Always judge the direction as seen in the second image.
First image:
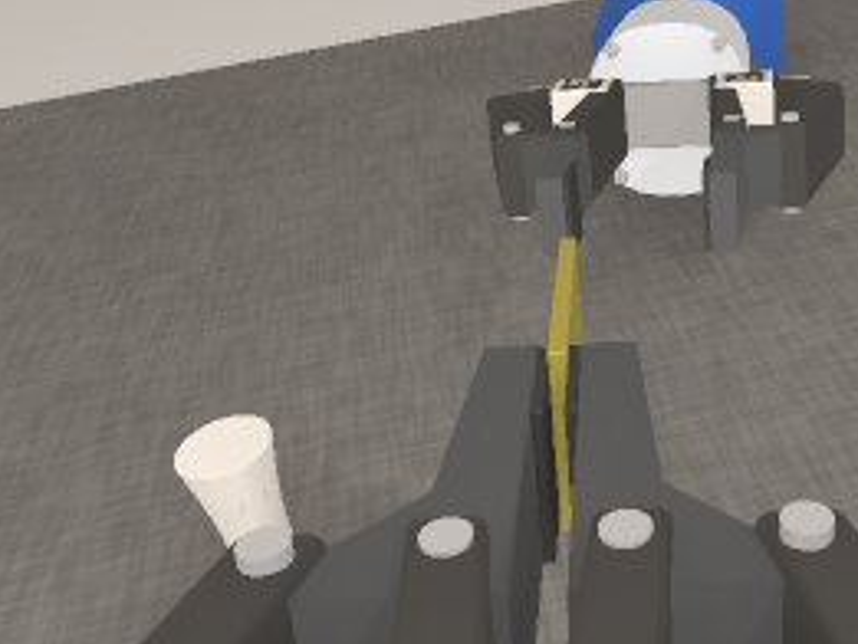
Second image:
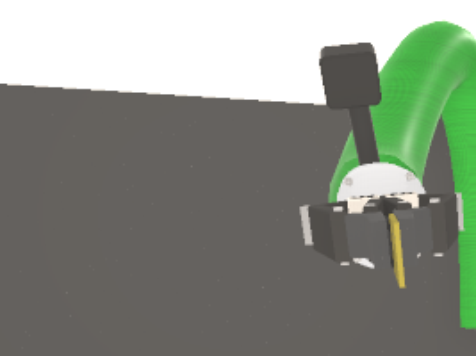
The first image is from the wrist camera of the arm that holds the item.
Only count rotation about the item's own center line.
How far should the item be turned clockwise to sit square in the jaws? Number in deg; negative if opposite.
0
